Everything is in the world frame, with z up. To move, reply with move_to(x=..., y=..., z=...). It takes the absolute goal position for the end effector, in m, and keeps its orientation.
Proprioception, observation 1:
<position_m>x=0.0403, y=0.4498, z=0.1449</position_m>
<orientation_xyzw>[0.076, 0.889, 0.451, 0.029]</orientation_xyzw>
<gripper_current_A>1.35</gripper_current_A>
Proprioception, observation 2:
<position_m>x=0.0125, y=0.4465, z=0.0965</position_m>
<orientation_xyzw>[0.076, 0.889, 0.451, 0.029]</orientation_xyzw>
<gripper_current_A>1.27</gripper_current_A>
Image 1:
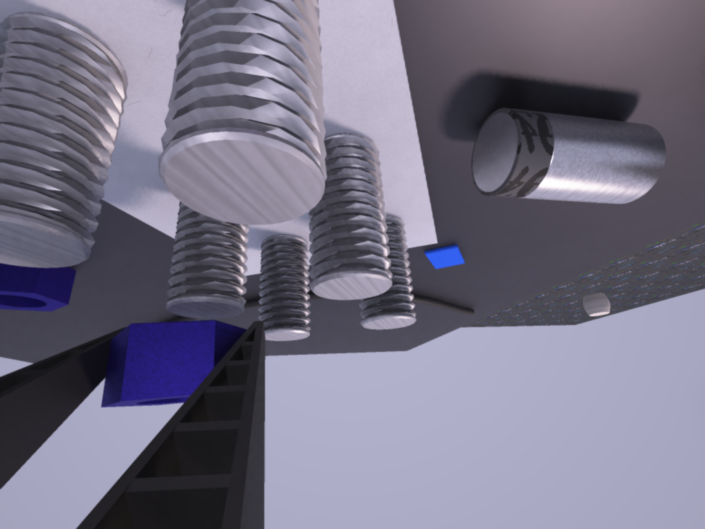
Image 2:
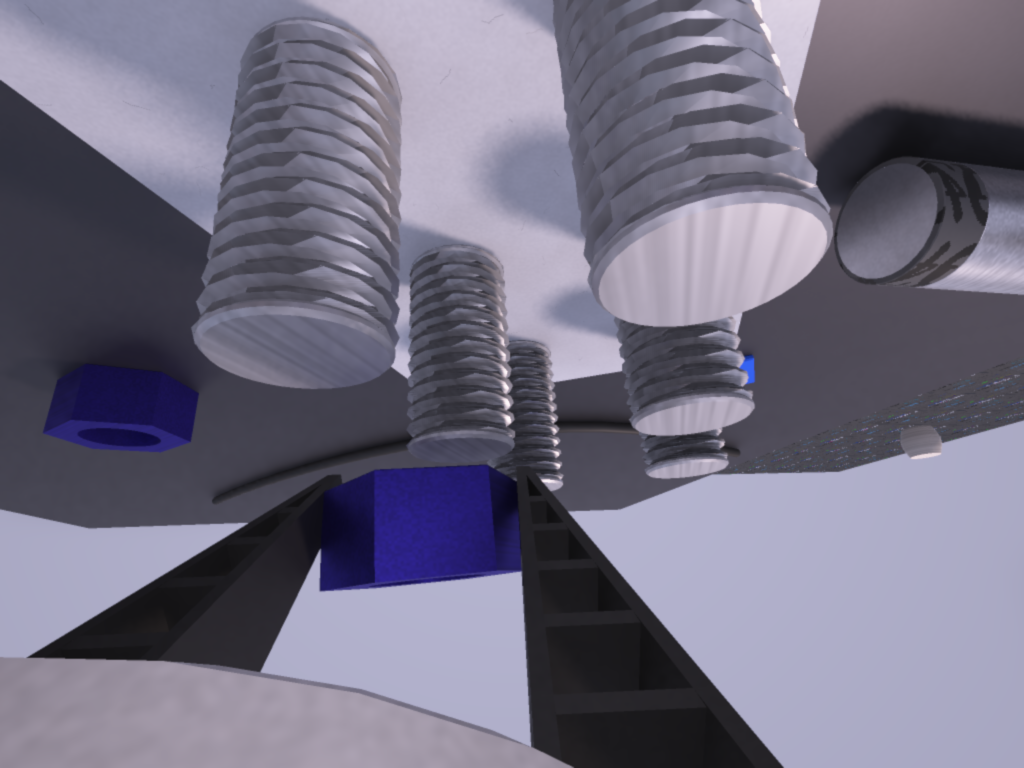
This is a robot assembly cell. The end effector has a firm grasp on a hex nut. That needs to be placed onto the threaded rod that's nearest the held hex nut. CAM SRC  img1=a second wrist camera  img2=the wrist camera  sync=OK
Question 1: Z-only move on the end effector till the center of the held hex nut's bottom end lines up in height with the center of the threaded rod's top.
move_to(x=0.0125, y=0.4465, z=0.0911)

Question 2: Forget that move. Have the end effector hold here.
move_to(x=0.0125, y=0.4465, z=0.0965)
